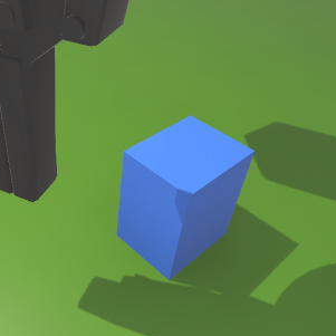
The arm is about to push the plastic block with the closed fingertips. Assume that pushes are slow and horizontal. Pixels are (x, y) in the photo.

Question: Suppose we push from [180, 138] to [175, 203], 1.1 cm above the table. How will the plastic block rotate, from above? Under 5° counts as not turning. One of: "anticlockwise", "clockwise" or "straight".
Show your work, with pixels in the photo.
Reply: In the photo, it goes mostly down.
The center of mass is at [179, 196]. Projected to the push's height, it's at [175, 216].
The push's line passes through the center of mass.
Pushing down, through the center of mass, slides it with almost no turn.
Answer: straight
